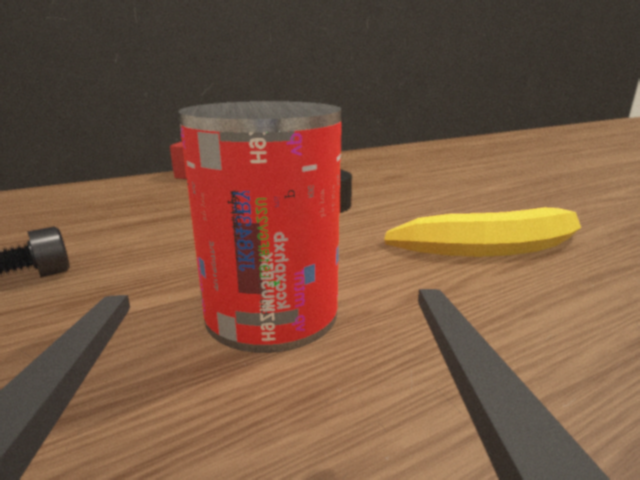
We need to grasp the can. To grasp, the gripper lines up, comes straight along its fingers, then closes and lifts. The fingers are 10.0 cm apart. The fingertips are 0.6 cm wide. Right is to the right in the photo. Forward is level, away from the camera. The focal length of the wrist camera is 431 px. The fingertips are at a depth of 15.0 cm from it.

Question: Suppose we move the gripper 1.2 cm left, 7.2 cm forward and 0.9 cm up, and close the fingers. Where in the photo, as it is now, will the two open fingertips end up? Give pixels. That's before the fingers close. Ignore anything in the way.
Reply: (161, 207) and (365, 205)

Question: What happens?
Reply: It's held firmly, and lifts cleanly.

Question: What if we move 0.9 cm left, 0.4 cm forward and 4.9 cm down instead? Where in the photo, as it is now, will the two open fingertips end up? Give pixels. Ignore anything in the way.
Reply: (132, 404) and (383, 396)
